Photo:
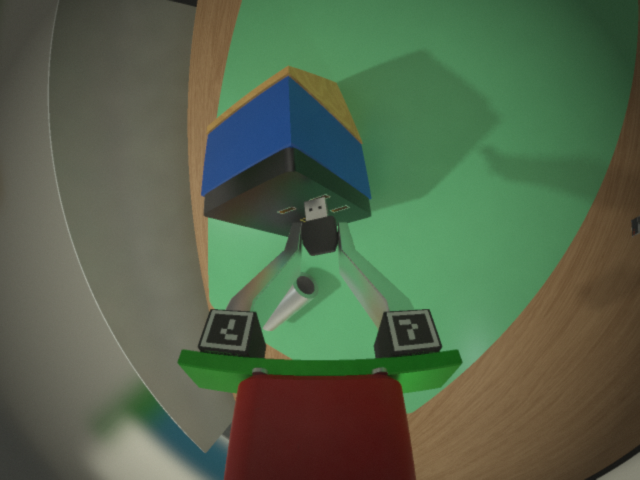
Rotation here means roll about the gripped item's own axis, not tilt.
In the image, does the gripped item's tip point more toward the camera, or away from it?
away
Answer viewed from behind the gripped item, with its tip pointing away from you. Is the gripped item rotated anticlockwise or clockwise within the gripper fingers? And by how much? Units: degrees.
anticlockwise, 15°
